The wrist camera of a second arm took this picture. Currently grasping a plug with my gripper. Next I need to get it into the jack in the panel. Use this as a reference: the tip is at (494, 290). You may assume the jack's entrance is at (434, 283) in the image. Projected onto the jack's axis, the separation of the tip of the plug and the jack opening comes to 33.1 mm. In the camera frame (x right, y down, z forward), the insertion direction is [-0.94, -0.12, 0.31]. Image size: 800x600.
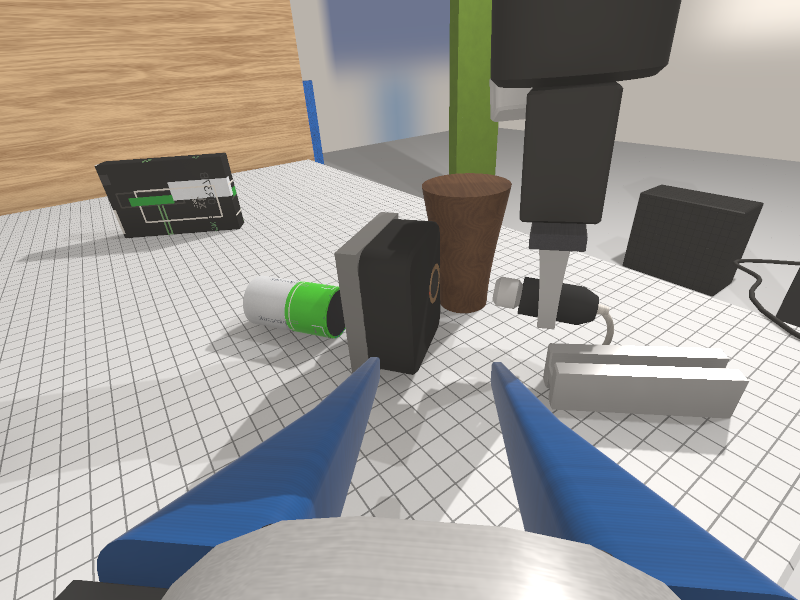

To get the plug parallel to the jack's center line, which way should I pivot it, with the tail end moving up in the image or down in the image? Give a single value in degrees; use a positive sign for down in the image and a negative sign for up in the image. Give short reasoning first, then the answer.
Tip at (494, 290)
50 mm back along its center line: (593, 308)
If it were straight, that would be at (595, 301)
The difference has a component of 6.9 px down in the image
At about 1.99 px/mm, that's 6.9 / 1.99 = 3.5 mm
Its tail end leans asin(3.5 / 50) = 4° that way, so its tip points up in the image
So: -4
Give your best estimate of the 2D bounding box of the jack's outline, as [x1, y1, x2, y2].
[430, 269, 438, 297]
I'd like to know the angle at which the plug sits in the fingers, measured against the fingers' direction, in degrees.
97 deg
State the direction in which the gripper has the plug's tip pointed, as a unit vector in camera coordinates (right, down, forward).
[-0.95, -0.19, 0.26]
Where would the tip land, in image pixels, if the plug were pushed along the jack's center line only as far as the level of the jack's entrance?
(434, 283)
